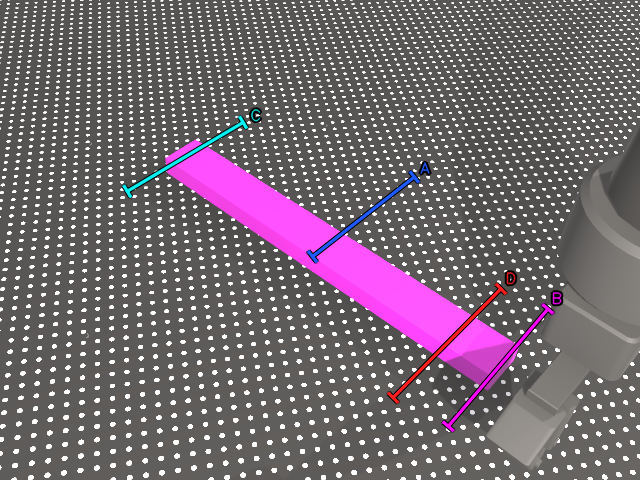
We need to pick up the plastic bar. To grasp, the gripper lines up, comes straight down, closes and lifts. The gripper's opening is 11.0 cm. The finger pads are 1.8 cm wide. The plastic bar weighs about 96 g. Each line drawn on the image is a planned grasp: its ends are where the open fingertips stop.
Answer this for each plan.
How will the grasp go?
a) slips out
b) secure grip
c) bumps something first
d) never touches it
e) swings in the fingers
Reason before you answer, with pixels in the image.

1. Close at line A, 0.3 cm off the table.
Open fingertips: (312, 256) and (414, 176)
Way in: a finger hits the plastic bar at (294, 244).
Answer: c
